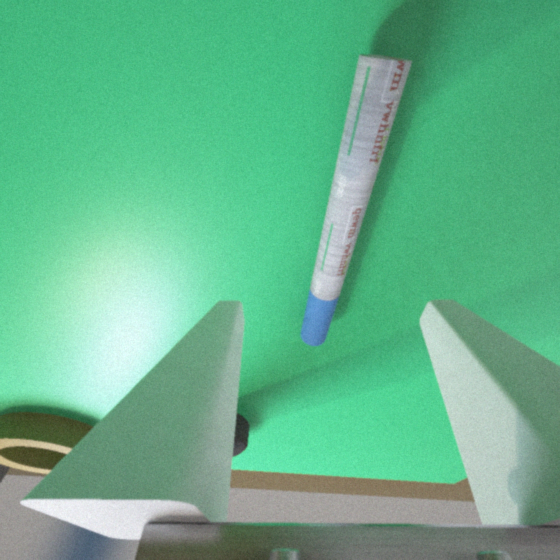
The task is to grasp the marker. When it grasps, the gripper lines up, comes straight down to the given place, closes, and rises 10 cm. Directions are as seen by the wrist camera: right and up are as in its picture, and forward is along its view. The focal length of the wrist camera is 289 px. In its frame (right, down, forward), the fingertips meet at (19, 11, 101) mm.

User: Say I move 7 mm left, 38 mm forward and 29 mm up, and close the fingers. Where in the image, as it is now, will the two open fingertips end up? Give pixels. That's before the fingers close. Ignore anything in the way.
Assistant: (238, 242) and (368, 242)

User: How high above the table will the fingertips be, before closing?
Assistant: 5 mm

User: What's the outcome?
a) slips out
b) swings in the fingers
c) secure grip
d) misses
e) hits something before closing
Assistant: c

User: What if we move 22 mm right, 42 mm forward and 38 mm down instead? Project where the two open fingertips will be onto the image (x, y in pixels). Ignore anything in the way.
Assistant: (298, 378) and (426, 378)

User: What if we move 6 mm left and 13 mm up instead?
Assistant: (227, 274) and (407, 273)
